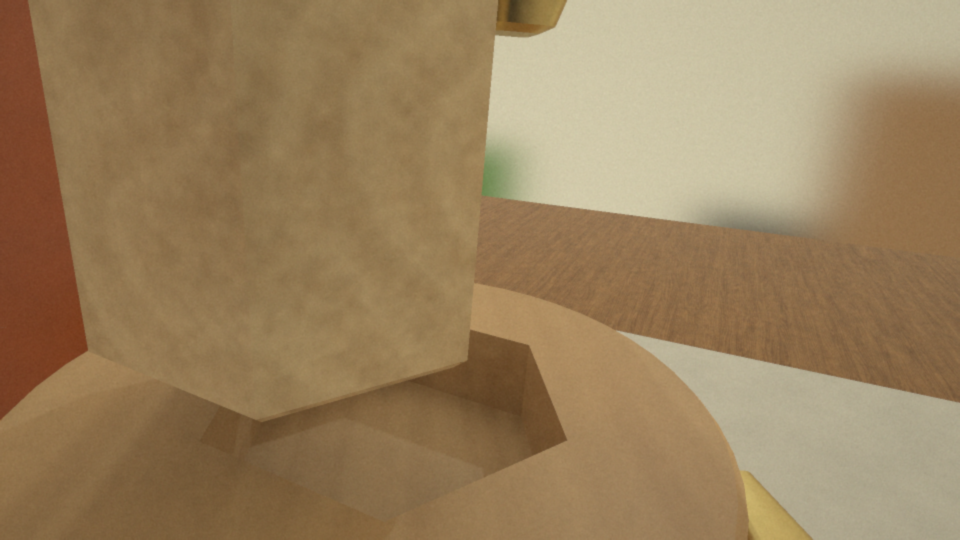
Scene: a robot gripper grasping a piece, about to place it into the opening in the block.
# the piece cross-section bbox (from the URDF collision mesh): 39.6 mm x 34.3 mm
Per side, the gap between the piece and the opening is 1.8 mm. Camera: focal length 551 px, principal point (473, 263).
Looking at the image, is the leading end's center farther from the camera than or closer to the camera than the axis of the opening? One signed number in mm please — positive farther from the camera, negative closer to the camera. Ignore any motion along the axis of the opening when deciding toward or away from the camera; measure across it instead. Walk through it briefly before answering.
Leading end at (305, 321), opening at (394, 384)
Gap along the axis ≈ 9.4 mm
Pushed straight in, it lands at (308, 394)
Its miss has a component of 5.8 px closer to the camera
Scale that way ≈ 4.54 px/mm
Offset = 5.8 / 4.54 = 1.3 mm
=> -1.3
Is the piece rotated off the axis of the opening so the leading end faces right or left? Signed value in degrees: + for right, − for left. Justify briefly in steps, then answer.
Leading end at (305, 321)
30 mm back along its center line: (298, 29)
If it were straight, that would be at (295, 29)
The difference has a component of 3.1 px right
At about 11.26 px/mm, that's 3.1 / 11.26 = 0.3 mm
Its tail end leans asin(0.3 / 30) = 1° that way, so its leading end points left
=> -1
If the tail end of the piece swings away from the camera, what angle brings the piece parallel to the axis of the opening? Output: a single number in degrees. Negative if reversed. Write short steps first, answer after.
If it were straight, the piece would be seen about 65° from end-on
It's seen about 64° from end-on
Its tail end leans 65 - 64 = 1° closer to the camera, so its leading end points farther from the camera
=> 1
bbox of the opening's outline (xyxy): [209, 314, 561, 510]
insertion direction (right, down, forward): [-0.07, 0.94, 0.33]
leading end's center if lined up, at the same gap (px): (396, 314)
